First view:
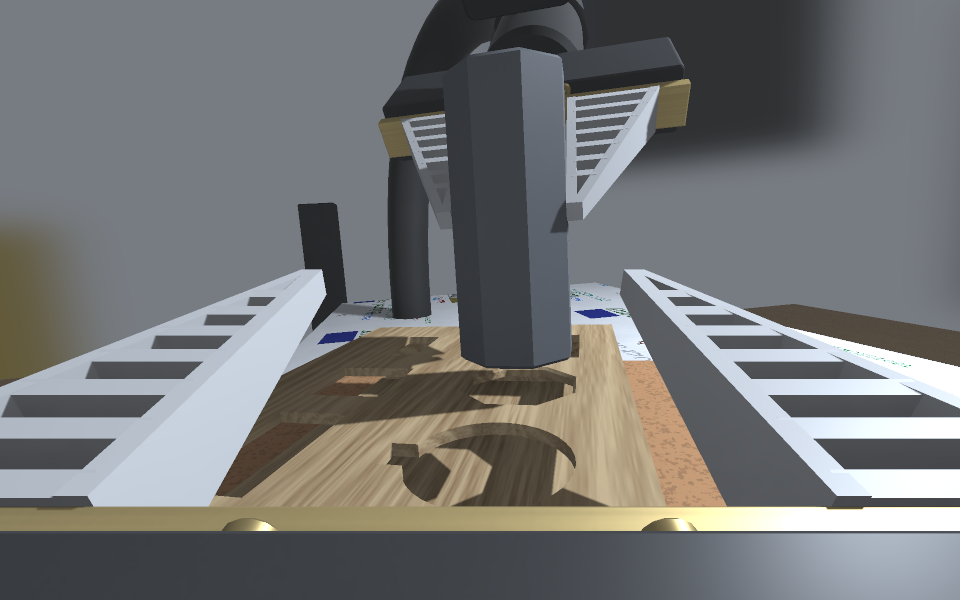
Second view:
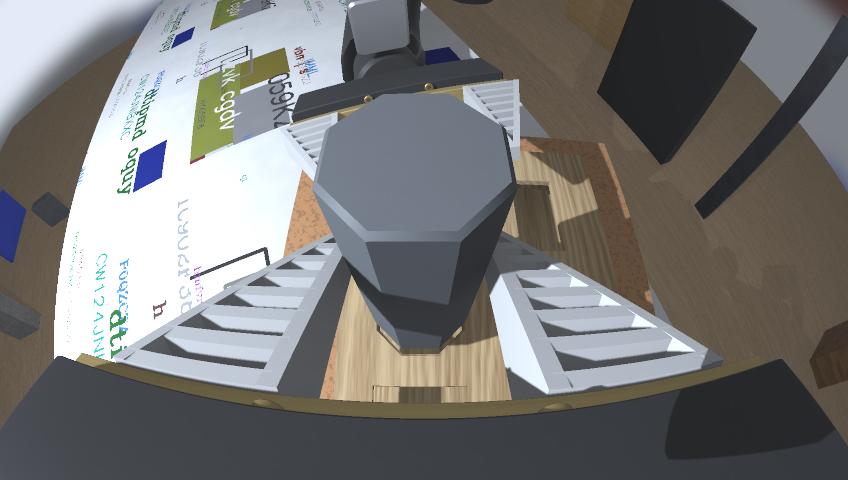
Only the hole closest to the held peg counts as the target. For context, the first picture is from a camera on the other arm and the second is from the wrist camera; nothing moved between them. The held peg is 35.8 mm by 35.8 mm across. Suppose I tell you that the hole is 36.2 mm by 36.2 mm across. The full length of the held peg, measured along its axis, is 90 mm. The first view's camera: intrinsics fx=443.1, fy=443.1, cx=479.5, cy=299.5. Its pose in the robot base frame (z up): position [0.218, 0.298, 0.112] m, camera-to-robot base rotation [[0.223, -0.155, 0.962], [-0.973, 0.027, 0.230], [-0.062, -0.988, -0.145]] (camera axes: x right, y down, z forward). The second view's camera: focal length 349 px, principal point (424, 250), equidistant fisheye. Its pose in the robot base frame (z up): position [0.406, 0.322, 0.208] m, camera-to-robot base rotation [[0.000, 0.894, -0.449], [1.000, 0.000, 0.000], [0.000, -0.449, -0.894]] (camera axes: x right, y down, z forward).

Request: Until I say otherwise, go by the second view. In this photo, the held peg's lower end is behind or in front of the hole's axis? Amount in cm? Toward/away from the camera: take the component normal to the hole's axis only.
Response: 0.00 cm
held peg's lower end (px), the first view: (517, 353)
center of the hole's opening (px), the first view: (519, 383)
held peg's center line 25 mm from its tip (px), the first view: (514, 280)
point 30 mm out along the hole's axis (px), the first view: (514, 297)
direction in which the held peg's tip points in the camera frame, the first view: [0.06, 0.99, 0.14]
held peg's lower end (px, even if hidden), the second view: (420, 305)
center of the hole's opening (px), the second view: (420, 313)
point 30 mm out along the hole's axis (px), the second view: (419, 289)
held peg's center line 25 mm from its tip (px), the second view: (419, 283)
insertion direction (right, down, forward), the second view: [0.00, 0.45, 0.89]
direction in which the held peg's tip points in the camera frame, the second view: [0.00, 0.45, 0.89]
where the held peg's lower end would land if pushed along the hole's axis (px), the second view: (420, 313)
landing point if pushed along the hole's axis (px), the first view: (519, 383)
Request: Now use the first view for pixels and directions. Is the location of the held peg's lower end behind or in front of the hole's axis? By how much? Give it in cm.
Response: 0.00 cm
